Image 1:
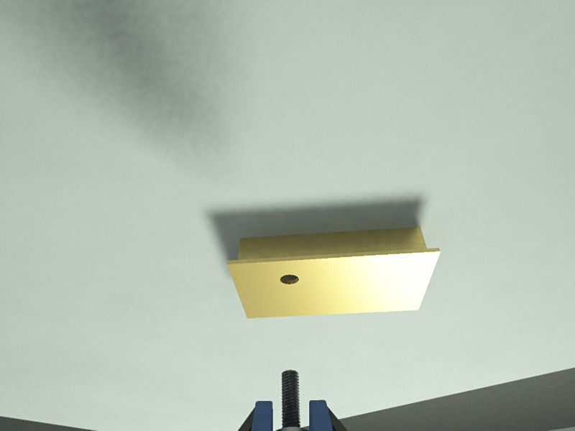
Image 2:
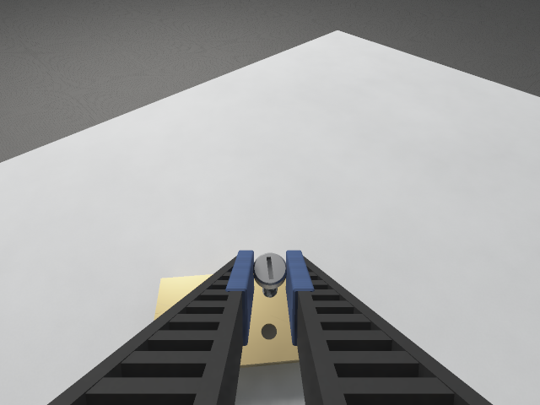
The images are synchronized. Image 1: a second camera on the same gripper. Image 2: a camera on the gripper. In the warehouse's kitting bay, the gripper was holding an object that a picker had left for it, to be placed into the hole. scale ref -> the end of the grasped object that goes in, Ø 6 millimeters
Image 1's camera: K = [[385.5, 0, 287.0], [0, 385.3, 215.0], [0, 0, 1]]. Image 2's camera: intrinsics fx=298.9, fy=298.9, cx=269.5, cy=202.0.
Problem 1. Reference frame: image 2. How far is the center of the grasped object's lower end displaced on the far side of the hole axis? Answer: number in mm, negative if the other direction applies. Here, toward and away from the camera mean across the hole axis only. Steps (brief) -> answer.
Image 2: leading end at (269, 290), hole at (269, 331)
Image 1: leading end at (290, 373), hole at (289, 279)
Let g be the gap along the axis, d the offset away from image 2's camera, and s the offset to the right in image 2
s ≈ 0.3 mm
In image 2 it looks 14.8 mm out along the axis: 0.32 g + 0.95 d = 14.8
In image 1 it looks 31.4 mm out along the axis: 0.86 g + 0.51 d - 0.01 s = 31.4
Solving: g = 34.1 mm, d = 4.1 mm
Answer: 4.1

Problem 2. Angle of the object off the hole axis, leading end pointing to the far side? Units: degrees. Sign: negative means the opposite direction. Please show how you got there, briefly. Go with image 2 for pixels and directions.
If it were straight, the object would be seen about 25° from end-on
It's seen about 18° from end-on
Its rear end leans 25 - 18 = 7° to the near side, so its leading end points to the far side
Answer: 7
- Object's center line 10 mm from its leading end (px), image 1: (290, 403)
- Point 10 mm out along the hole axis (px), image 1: (289, 303)
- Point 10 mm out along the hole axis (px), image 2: (269, 323)
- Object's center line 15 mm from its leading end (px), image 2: (269, 276)
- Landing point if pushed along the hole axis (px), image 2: (269, 322)
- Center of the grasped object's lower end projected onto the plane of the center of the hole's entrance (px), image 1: (288, 285)
